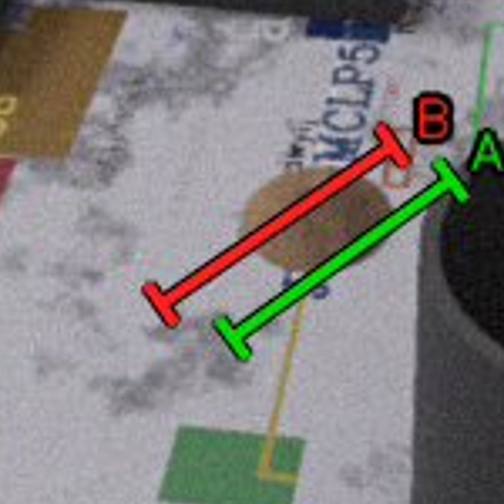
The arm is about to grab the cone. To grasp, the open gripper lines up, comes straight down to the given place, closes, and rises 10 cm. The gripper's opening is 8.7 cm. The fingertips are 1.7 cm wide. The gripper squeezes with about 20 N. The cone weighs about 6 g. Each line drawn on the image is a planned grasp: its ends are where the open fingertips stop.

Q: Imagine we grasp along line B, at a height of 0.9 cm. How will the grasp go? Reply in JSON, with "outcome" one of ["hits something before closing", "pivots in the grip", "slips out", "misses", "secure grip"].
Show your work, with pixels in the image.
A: Open fingertips: (161, 304) and (391, 145)
Way in: clear.
The fingers overlap it by 0.8 cm from their tips.
They meet a corner or a slope.
That's too steep for friction to hold.
Answer: {"outcome": "slips out"}
